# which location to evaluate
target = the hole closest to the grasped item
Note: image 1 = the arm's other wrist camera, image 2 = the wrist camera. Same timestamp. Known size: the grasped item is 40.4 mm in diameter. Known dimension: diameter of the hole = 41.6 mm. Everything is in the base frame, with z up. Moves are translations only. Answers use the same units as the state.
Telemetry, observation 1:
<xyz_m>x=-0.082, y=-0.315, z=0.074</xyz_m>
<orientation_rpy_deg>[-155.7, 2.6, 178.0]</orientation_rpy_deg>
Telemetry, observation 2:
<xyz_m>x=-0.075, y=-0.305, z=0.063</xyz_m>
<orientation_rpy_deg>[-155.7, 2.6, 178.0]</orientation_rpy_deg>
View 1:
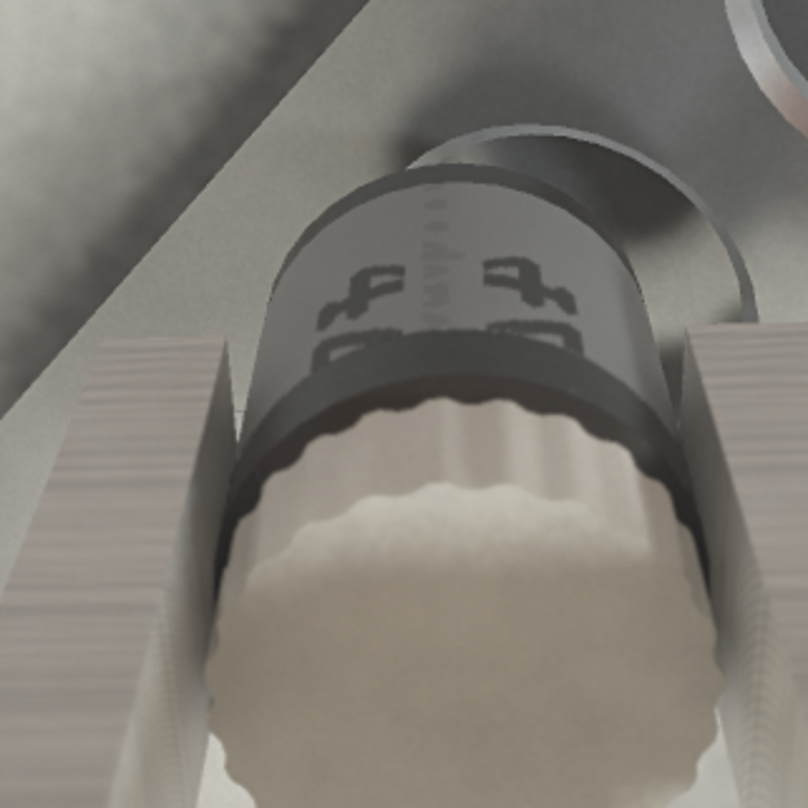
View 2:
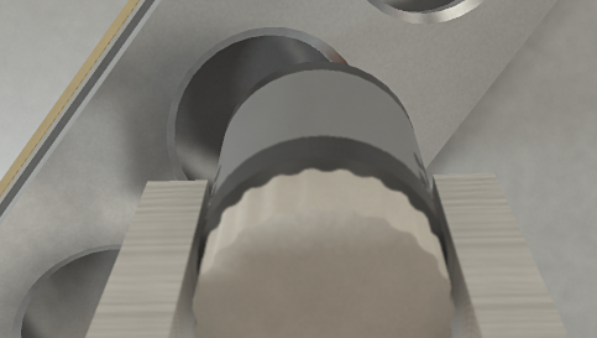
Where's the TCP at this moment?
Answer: x=-0.075, y=-0.305, z=0.063
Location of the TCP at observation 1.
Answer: x=-0.082, y=-0.315, z=0.074
